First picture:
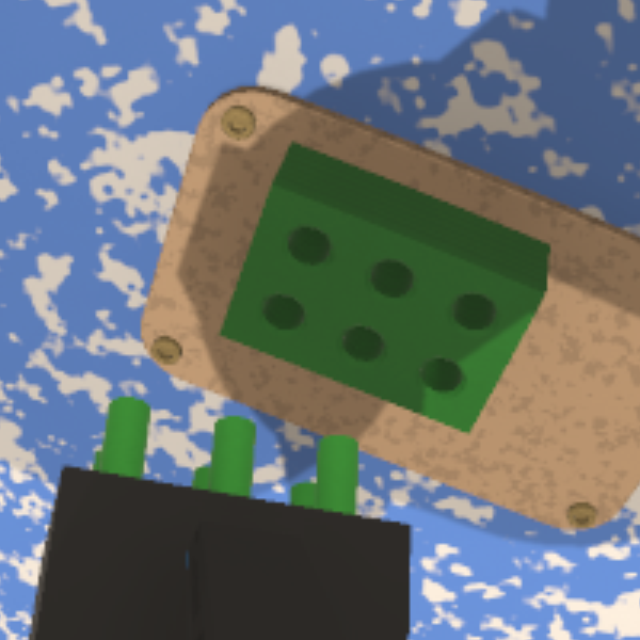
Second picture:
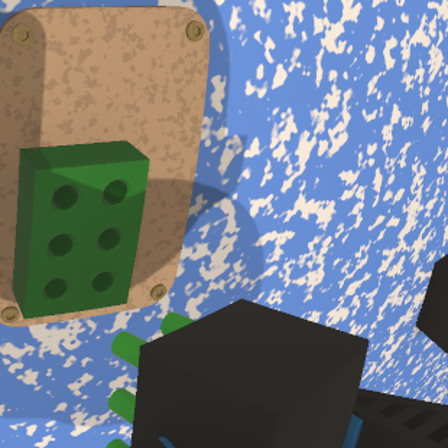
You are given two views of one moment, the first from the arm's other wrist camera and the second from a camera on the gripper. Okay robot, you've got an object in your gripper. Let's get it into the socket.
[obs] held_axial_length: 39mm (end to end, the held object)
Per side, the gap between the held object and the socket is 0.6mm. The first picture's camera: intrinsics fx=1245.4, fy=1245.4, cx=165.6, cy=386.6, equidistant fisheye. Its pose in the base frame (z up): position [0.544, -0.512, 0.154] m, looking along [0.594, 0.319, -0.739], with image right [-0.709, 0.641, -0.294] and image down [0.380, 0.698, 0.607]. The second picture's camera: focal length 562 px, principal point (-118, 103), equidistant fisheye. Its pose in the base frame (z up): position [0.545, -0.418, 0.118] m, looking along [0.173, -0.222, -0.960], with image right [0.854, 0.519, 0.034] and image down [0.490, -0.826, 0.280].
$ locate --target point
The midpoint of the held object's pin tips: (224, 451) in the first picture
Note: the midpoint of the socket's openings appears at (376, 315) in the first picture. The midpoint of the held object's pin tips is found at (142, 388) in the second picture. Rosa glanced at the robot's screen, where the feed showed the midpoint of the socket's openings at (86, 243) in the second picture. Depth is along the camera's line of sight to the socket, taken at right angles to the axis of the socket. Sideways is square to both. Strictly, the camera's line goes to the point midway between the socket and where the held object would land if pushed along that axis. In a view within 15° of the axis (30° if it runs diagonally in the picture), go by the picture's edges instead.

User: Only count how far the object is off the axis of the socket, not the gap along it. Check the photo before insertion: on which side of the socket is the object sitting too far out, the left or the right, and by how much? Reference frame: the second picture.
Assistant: The left, 6.1 mm
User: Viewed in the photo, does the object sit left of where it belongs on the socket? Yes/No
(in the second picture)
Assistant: Yes
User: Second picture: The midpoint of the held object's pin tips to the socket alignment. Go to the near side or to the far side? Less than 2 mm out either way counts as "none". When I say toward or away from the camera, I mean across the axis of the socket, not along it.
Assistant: near side
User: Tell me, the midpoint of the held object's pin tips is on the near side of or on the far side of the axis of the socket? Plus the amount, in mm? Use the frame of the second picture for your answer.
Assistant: 10.9 mm to the far side
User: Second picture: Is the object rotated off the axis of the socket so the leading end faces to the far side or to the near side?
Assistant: far side
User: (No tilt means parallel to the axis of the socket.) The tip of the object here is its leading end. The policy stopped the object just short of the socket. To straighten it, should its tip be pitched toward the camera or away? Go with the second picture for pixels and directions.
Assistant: Its tip should be pitched toward the camera.
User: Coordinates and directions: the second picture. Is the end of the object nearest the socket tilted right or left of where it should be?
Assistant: left
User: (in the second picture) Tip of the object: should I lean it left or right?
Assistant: Right.
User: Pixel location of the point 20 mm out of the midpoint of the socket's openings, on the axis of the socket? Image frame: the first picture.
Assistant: (350, 405)
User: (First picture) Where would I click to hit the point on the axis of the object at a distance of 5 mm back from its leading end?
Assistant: (220, 489)
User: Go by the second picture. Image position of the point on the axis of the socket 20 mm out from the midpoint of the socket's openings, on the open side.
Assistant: (120, 293)
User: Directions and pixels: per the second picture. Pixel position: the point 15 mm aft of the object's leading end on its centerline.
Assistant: (196, 420)
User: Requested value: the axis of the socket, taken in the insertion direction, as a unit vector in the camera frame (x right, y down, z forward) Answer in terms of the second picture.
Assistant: [-0.03, -0.28, 0.96]
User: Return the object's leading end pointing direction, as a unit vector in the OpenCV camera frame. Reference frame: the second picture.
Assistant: [-0.29, -0.01, 0.96]
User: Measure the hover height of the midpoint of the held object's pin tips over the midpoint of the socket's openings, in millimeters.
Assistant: 35.1
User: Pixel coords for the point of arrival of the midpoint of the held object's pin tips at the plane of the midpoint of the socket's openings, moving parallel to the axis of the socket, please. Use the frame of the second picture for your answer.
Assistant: (83, 288)
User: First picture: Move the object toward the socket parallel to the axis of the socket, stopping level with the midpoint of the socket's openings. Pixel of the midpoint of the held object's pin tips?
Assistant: (290, 286)
